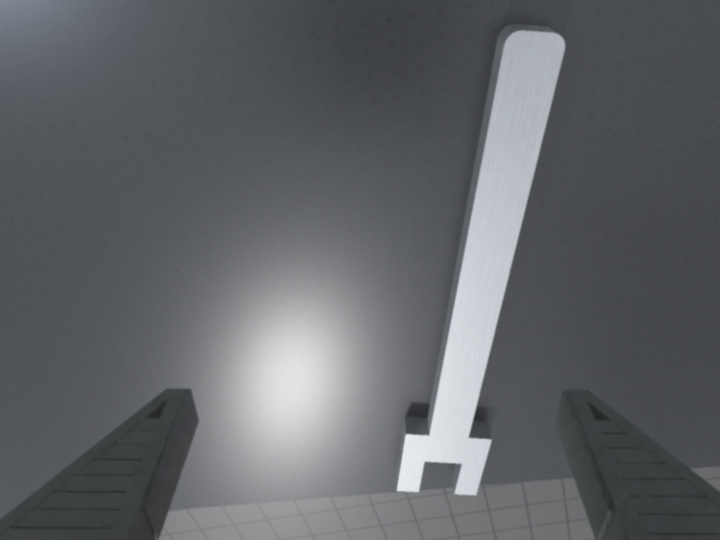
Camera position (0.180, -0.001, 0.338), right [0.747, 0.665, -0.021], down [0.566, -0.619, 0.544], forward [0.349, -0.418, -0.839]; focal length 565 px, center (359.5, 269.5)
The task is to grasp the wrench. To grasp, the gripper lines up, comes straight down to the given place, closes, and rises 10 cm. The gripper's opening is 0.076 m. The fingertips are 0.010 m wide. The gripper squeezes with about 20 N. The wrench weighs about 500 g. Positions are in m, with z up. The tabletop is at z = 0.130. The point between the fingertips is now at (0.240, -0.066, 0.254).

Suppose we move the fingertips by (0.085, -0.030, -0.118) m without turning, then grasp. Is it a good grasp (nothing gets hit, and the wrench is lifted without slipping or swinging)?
Yes
